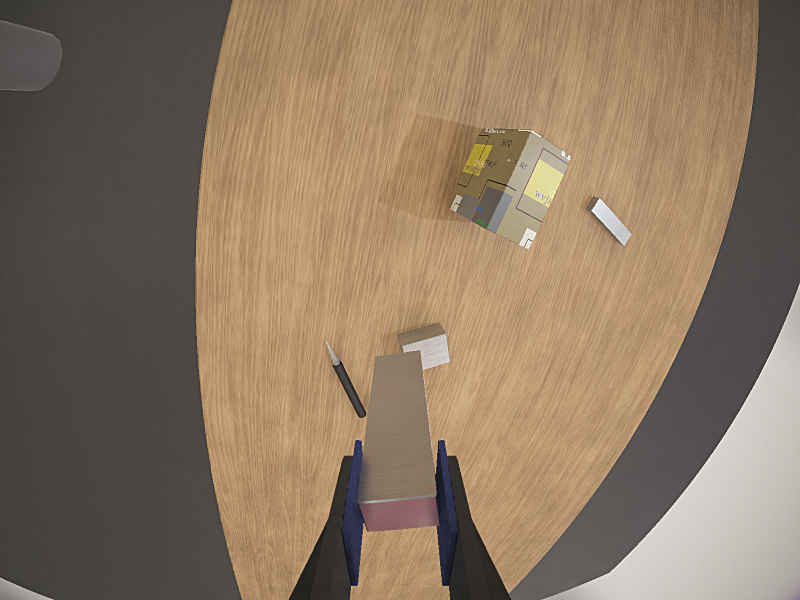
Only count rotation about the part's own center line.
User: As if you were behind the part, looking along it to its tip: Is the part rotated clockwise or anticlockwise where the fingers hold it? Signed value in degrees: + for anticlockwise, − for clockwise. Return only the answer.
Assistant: 9
